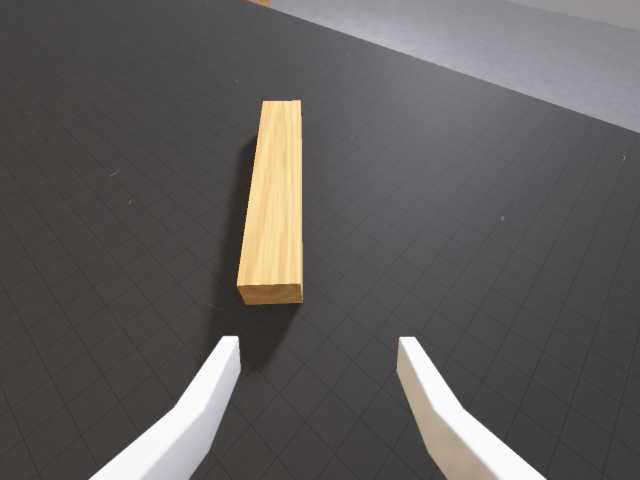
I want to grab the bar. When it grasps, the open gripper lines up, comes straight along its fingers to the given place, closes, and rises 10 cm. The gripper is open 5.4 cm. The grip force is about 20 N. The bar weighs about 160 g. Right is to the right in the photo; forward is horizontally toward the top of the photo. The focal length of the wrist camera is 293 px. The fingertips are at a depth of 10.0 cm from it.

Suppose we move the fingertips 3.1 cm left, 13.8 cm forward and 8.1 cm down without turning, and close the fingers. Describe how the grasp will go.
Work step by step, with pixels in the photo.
Open fingertips: (250, 211) and (314, 211)
Their height above the table: 1.0 cm
Way in: clear.
The fingers overlap it by 3.8 cm from their tips.
Width at the pads: 4.1 cm
Once gripped, the pads press on it head-on.
Weight: about 160 g
Center of mass: (278, 181)
The pads can hold that.
Answer: It's held firmly, and lifts cleanly.
